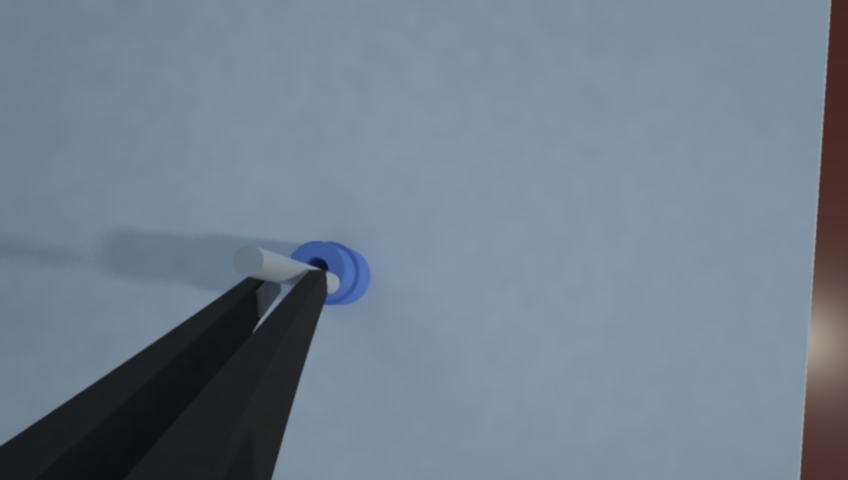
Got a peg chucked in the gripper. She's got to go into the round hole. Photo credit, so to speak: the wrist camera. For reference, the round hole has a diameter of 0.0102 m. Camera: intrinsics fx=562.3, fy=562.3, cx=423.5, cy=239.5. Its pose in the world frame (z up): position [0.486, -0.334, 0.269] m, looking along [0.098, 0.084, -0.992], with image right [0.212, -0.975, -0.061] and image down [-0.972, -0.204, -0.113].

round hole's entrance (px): (315, 270)
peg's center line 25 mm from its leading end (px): (308, 277)
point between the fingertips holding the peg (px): (293, 280)
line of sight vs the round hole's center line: 15°
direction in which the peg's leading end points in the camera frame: [0.11, 0.15, 0.98]
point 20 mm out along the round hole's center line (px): (301, 266)
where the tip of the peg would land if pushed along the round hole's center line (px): (337, 284)
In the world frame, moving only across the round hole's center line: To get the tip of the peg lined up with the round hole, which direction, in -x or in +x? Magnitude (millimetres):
+x, 3.8 mm
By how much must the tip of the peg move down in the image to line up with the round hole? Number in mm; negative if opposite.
-5.7
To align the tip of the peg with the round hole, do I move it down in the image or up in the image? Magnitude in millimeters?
up, 5.7 mm
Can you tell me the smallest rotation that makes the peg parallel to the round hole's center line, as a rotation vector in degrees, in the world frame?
[3, -2, 0]
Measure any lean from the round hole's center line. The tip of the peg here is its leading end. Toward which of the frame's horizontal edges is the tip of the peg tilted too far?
Toward the bottom edge
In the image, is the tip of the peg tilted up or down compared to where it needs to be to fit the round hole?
down
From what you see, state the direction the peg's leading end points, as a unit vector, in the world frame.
[-0.03, -0.06, -1.00]
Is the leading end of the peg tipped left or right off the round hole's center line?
right
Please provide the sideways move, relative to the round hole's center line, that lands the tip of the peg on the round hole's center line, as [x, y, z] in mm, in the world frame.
[3.8, 9.6, 0.0]
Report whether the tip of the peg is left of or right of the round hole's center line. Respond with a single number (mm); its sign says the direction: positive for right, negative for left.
8.5
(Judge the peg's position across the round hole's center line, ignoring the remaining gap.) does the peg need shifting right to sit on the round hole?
no
